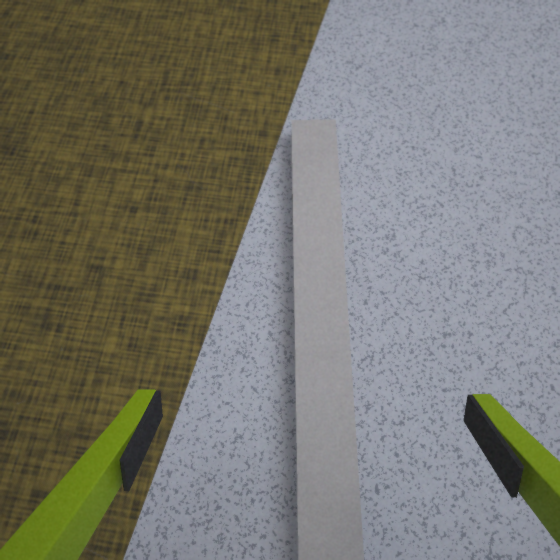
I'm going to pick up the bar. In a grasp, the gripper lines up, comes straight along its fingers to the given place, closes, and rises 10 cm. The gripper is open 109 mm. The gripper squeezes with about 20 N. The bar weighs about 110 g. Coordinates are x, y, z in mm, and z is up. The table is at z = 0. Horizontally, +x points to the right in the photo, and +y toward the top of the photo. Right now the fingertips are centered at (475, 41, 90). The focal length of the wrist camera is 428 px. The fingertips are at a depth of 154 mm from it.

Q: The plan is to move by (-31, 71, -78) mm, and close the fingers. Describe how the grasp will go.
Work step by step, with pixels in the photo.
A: Open fingertips: (157, 292) and (340, 294)
Their height above the table: 11 mm
Way in: a finger hits the bar at (347, 309).
Answer: A finger hits the bar on the way in.

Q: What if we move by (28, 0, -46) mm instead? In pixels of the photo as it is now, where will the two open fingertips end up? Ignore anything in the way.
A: (249, 413) and (487, 417)

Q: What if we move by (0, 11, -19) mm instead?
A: (176, 380) and (442, 383)
